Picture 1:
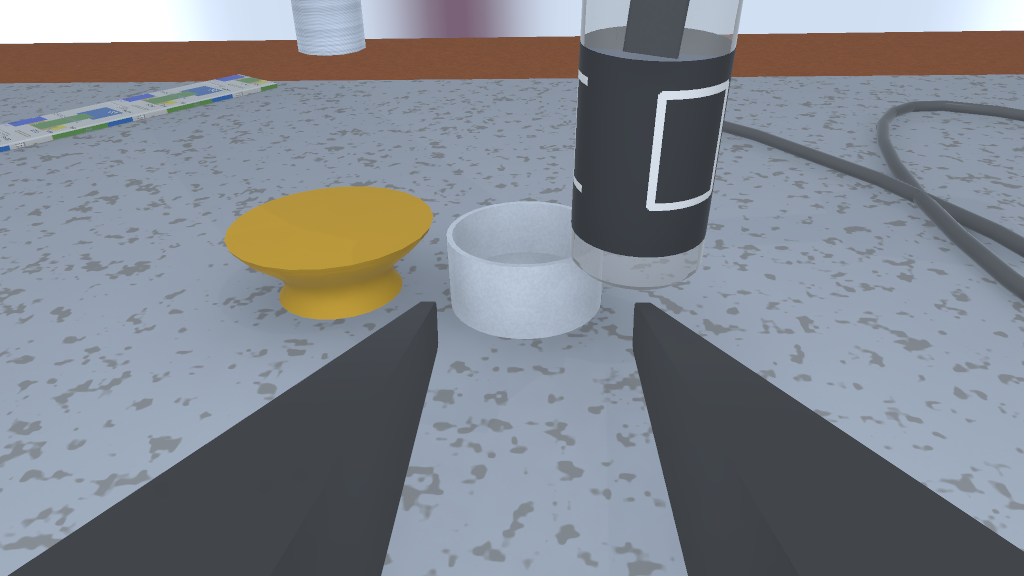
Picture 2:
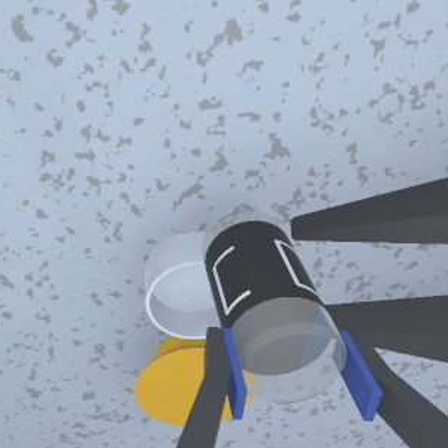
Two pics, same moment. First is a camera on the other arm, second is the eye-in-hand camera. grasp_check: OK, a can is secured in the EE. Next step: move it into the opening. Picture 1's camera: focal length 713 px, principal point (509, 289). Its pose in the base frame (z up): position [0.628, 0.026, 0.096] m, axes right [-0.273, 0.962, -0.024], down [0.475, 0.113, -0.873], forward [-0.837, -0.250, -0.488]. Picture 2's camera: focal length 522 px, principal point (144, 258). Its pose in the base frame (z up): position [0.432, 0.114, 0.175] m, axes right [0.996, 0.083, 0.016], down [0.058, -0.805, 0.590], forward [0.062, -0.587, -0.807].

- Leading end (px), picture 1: (634, 260)
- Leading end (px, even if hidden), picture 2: (242, 243)
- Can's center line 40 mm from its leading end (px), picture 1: (651, 88)
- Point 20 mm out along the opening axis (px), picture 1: (523, 156)
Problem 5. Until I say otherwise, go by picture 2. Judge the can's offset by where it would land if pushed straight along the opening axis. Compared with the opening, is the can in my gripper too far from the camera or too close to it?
It's too close to the camera.
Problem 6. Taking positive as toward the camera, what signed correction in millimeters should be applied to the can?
-23.9 mm
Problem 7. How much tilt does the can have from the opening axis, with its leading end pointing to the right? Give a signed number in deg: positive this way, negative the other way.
-3
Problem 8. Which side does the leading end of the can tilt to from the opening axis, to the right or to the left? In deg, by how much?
Left, 3°
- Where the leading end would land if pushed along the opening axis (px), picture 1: (633, 263)
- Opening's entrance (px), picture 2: (197, 302)
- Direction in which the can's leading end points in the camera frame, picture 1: [0.00, 0.85, 0.53]
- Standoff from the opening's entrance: 0.8 mm
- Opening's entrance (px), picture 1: (524, 231)
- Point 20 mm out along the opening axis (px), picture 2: (202, 338)
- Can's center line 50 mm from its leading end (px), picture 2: (280, 340)
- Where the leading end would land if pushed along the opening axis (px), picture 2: (242, 242)
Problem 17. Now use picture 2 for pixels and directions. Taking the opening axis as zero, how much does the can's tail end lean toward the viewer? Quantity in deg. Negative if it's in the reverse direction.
1
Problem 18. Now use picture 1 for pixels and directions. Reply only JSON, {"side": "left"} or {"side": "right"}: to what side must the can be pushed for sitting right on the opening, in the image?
{"side": "left"}
